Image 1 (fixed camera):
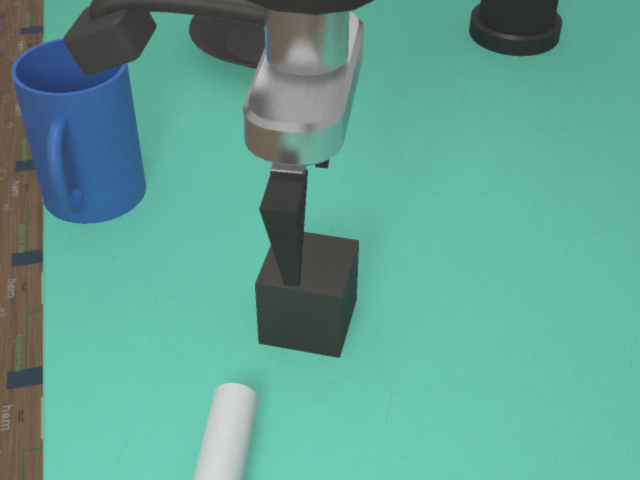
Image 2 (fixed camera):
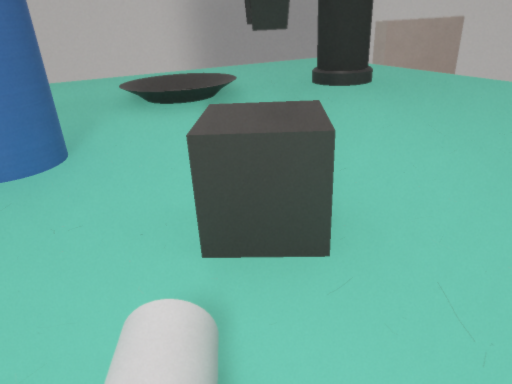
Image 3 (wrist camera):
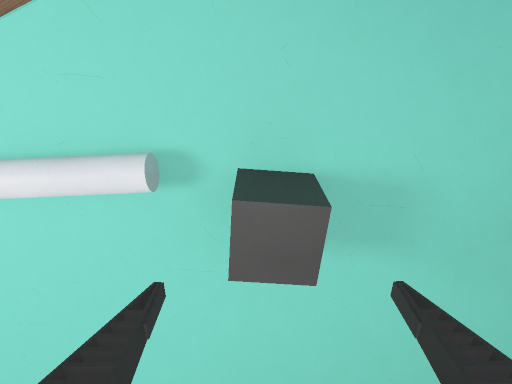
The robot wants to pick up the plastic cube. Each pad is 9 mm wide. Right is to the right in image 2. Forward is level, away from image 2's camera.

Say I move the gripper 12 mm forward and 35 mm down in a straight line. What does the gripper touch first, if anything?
Nothing
